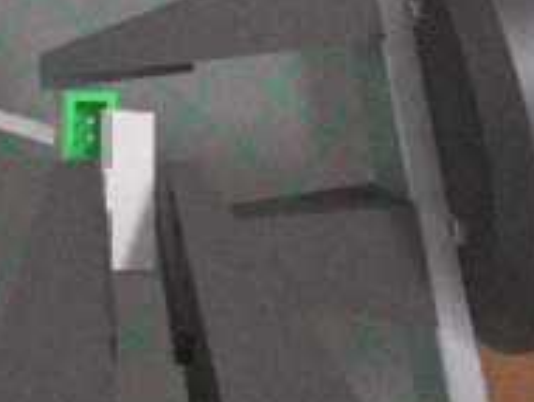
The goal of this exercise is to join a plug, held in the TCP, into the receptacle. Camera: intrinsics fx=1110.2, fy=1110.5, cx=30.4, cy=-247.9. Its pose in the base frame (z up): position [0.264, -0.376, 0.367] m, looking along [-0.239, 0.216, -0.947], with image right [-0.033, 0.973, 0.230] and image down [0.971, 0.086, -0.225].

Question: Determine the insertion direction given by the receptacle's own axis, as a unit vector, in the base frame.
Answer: [0.00, 0.17, -0.99]
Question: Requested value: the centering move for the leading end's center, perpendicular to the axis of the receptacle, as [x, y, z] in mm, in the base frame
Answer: [0.2, -2.0, -0.3]
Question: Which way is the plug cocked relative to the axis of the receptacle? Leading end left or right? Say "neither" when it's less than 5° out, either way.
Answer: neither
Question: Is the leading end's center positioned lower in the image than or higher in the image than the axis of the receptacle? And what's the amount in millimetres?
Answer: Higher, 0.2 mm
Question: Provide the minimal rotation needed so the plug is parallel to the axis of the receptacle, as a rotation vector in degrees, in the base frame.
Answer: [0, 0, 0]
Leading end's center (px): x=117, y=174
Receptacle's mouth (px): x=91, y=162
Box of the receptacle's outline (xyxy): [73, 101, 109, 225]
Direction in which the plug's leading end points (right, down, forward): [-0.06, 0.24, 0.97]
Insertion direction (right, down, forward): [-0.06, 0.24, 0.97]
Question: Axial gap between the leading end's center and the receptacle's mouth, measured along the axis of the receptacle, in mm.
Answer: Hard to tell from nearly end-on: probably 6 to 26 mm. A side view would help.
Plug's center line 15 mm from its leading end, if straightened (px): x=132, y=189
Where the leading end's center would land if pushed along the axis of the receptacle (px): x=103, y=161
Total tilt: 0°
